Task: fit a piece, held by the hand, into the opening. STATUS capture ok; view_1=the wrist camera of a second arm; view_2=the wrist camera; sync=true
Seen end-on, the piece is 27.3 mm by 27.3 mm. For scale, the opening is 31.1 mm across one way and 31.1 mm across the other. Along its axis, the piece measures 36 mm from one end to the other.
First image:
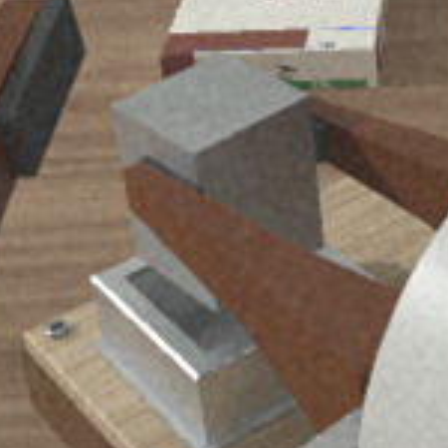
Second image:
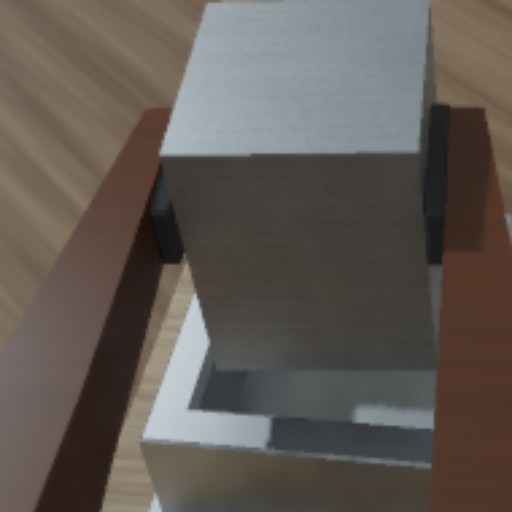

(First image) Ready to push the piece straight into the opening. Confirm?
Not yet. Turn the piece 5° clockwise, as seen from its tail end. Then slide it straight in.
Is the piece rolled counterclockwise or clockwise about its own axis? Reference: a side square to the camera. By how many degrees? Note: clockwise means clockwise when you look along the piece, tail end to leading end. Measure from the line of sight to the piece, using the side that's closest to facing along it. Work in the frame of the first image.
counterclockwise, 32°
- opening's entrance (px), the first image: [233, 277]
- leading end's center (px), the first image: [231, 251]
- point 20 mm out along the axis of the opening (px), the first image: [223, 196]
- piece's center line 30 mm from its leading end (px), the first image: [213, 126]
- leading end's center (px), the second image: [337, 284]
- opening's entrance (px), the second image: [340, 316]
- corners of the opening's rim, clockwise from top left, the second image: [255, 225], [467, 239], [440, 425], [196, 404]
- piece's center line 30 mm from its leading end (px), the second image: [310, 112]
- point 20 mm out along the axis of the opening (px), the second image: [325, 211]
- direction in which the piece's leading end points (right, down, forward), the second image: [0.06, 0.78, 0.62]
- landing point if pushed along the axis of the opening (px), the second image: [342, 316]
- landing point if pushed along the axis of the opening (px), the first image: [234, 277]
